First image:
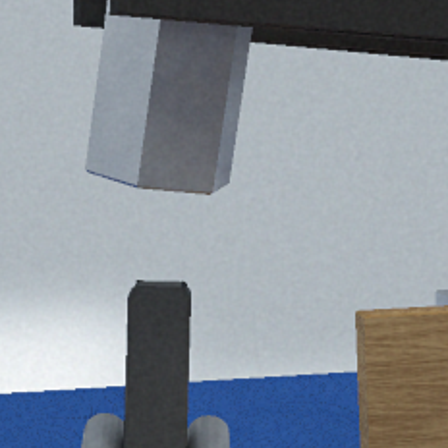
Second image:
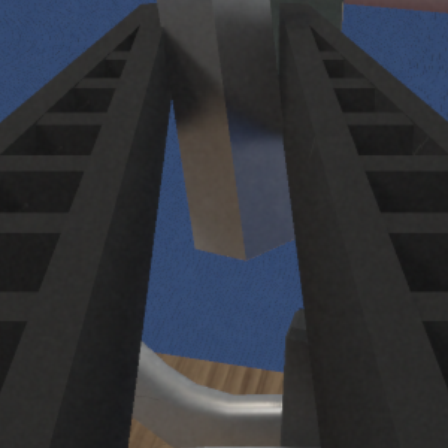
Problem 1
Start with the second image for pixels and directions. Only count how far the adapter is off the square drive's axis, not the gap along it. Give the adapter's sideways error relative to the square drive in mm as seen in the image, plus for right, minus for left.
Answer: -9 mm
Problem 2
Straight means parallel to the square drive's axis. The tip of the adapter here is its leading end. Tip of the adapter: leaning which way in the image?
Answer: Right
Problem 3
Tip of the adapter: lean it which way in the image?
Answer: Left
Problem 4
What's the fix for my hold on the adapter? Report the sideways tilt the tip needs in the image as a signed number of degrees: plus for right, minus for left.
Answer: -7.8°
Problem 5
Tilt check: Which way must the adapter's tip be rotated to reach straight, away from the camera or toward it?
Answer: The tip must be rotated 5.0° toward the camera.
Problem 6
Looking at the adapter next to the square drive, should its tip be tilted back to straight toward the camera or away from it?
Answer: Its tip should be tilted back toward the camera.
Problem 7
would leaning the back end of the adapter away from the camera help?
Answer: yes
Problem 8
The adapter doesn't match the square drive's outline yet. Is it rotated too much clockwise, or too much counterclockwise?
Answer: It's rotated too much counterclockwise.
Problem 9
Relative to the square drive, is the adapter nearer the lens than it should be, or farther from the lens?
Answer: Farther
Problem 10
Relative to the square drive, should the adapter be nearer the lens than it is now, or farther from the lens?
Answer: Nearer
